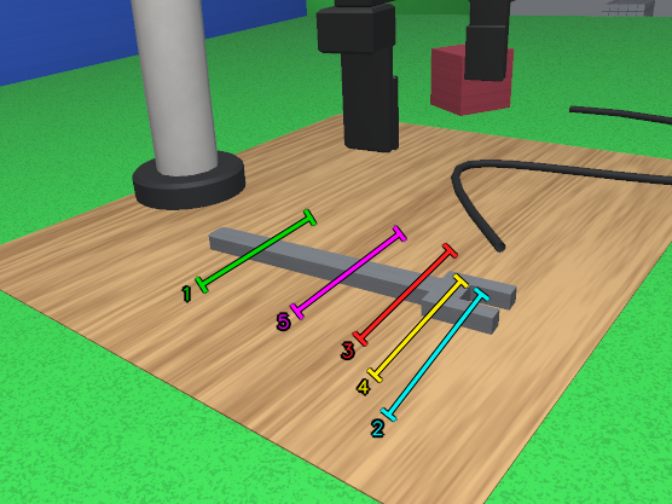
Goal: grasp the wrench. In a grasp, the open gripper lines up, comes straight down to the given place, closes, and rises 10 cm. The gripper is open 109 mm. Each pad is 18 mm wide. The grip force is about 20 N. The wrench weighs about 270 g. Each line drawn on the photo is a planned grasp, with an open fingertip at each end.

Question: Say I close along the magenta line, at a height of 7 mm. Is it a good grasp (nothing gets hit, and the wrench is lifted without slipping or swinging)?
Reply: Yes
